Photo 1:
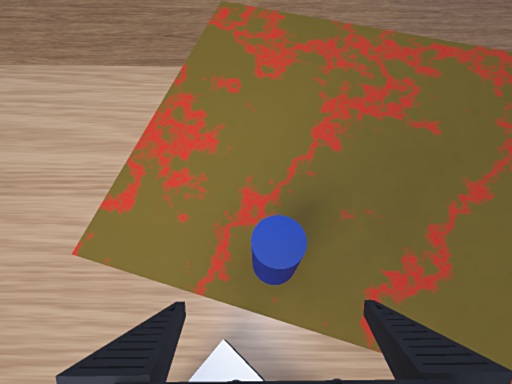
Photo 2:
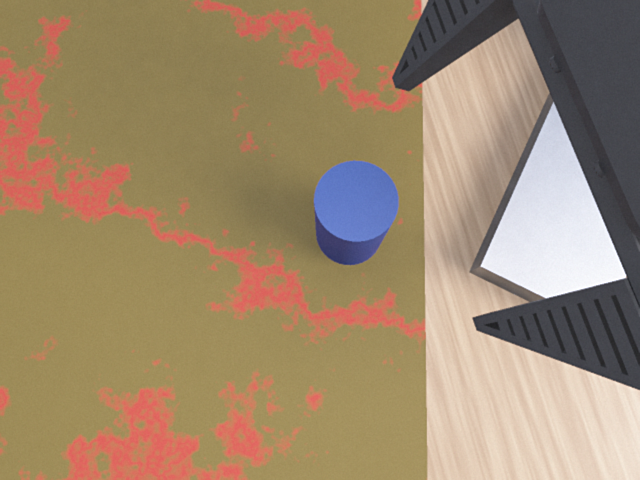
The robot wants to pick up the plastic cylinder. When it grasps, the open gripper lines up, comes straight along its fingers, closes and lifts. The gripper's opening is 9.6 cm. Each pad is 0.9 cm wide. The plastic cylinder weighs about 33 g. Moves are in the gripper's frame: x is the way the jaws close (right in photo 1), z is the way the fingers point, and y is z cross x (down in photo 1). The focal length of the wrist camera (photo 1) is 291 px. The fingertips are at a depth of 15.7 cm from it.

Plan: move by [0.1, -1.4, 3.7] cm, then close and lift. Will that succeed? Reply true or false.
true
